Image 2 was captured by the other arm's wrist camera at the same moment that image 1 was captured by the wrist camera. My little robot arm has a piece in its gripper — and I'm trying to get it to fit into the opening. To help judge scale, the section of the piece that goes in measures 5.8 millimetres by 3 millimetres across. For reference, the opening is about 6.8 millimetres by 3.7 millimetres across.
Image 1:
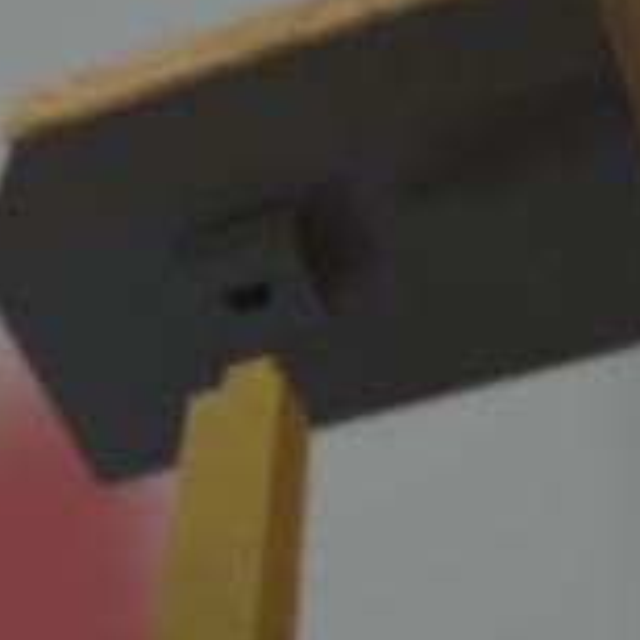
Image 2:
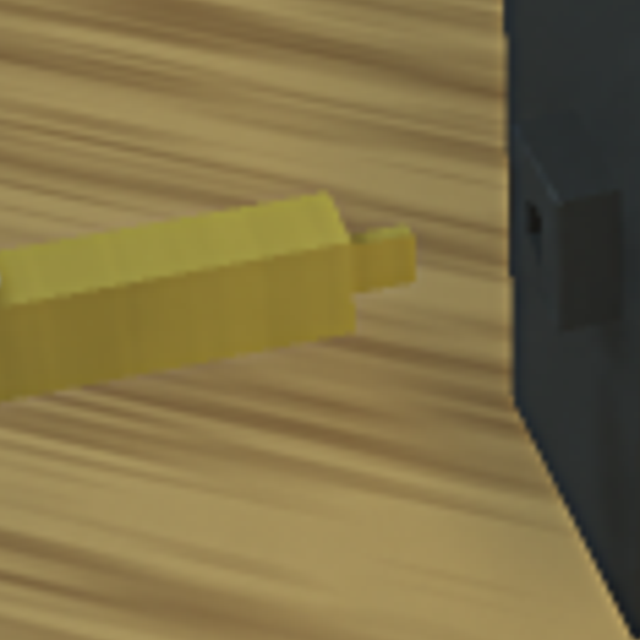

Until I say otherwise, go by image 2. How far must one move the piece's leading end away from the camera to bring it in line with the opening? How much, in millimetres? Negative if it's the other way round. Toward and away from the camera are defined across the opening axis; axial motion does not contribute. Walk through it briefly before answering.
Image 2: tip at (410, 249), opening at (534, 228)
Image 1: tip at (255, 371), opening at (250, 297)
Let g be the gap along the axis, d the offset away from image 2's camera, and s the offset downward in image 2
s ≈ -0.6 mm
In image 2 it looks 12.0 mm out along the axis: 0.97 g + 0.25 d = 12.0
In image 1 it looks 1.4 mm across the axis (right is positive): 0.92 d + 0.39 s = 1.4
Solving: g = 11.9 mm, d = 1.8 mm
Answer: -1.8
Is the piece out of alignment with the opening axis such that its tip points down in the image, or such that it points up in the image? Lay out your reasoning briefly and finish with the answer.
Tip at (410, 249)
30 mm back along its center line: (97, 308)
If it were straight, that would be at (98, 318)
The difference has a component of 10.5 px up in the image
At about 10.76 px/mm, that's 10.5 / 10.76 = 1.0 mm
Its tail end leans asin(1.0 / 30) = 2° that way, so its tip points down in the image
Answer: down
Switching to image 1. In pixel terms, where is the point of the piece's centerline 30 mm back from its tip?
(231, 575)
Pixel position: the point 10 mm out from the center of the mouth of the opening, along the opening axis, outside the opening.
(245, 350)
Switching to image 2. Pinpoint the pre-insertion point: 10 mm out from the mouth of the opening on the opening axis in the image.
(434, 250)
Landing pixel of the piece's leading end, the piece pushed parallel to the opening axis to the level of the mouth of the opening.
(528, 223)
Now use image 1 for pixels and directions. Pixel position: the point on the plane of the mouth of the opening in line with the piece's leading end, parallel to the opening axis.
(260, 307)
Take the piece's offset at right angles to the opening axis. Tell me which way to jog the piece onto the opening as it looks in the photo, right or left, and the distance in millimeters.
Left, 1.3 millimeters
